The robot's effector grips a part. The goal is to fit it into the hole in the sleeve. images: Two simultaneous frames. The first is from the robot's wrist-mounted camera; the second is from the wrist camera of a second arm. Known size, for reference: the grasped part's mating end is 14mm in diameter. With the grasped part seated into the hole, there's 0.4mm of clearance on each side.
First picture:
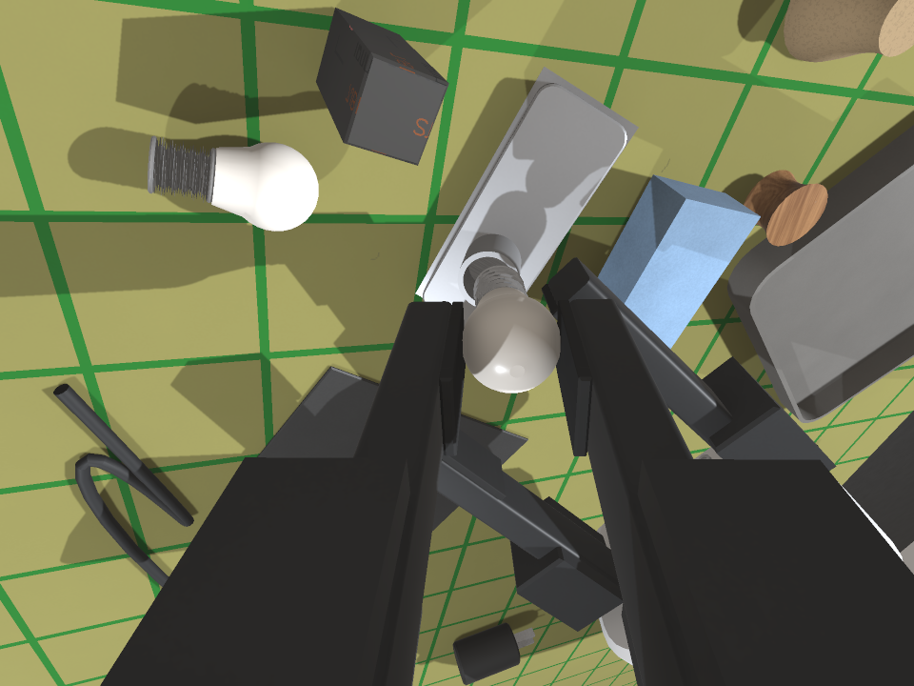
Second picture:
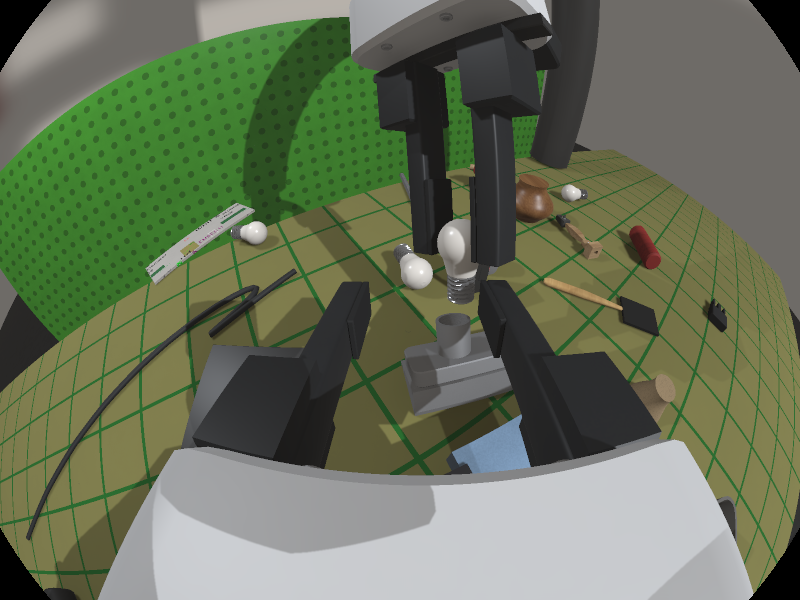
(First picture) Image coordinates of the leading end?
(498, 287)
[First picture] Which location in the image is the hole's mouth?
(488, 281)
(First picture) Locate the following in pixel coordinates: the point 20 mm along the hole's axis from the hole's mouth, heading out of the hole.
(481, 308)
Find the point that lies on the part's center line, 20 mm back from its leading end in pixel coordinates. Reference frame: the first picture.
(506, 324)
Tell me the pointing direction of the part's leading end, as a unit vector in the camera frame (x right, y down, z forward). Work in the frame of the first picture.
[-0.04, -0.52, 0.85]
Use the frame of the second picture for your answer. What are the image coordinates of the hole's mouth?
(452, 319)
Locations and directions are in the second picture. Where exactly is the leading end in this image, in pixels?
(460, 298)
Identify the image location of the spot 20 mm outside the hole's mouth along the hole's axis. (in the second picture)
(450, 282)
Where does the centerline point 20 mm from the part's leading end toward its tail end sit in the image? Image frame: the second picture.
(461, 260)
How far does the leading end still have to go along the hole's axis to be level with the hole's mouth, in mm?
11.5 mm
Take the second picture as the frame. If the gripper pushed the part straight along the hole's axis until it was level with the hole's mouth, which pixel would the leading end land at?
(461, 319)
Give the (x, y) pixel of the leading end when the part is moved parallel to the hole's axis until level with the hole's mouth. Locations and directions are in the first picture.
(501, 273)
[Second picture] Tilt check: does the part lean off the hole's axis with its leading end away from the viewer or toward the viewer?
away
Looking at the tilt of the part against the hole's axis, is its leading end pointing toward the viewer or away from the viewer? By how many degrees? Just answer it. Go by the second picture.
10.3 deg away
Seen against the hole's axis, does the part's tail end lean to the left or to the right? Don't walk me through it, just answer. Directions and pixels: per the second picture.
right
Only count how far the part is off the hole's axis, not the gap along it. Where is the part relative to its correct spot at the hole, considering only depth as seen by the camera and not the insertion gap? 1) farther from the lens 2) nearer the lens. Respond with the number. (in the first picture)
2
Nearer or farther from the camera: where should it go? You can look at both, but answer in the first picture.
farther
